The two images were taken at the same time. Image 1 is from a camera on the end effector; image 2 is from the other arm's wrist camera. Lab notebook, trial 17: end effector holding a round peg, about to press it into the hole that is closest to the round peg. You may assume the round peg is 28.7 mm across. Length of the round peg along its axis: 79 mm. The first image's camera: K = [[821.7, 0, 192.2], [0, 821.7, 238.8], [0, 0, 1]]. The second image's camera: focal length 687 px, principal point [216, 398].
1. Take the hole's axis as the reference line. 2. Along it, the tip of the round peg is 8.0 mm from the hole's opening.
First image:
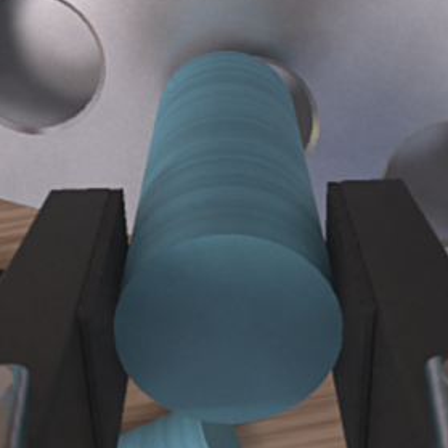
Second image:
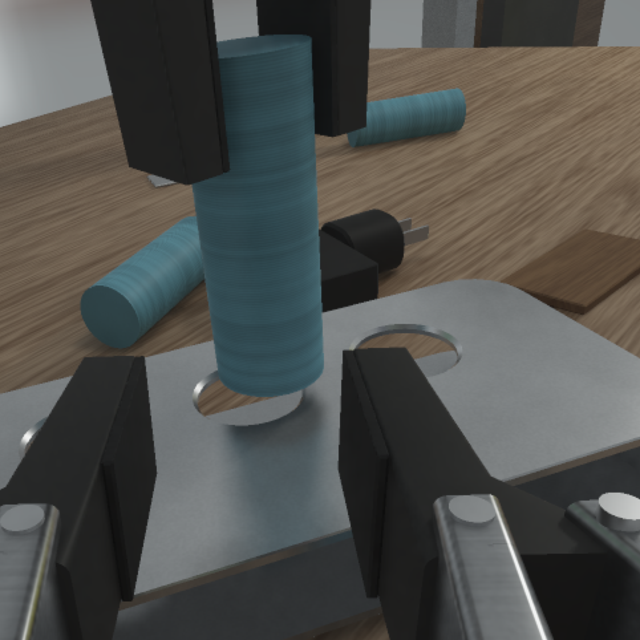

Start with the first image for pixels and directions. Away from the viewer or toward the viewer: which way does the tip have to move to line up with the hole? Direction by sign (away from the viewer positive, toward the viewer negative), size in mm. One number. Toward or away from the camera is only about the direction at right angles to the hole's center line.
+5.1
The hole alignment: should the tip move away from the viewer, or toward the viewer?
Away
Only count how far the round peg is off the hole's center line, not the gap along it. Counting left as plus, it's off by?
4.4 mm
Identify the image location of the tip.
[225, 118]
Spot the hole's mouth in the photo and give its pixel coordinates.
[246, 127]
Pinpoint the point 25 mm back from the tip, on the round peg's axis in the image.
[225, 165]
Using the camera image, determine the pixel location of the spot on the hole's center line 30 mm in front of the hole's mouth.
[250, 183]
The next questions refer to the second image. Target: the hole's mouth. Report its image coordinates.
[248, 391]
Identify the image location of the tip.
[270, 367]
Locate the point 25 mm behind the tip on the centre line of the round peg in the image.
[263, 282]
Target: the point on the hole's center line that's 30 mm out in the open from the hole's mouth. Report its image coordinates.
[237, 293]
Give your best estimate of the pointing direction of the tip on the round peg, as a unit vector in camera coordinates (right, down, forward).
[0.12, 0.83, 0.55]
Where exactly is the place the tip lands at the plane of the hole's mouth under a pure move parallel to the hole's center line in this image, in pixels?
[272, 391]
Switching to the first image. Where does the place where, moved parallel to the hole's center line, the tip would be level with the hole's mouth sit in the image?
[225, 106]
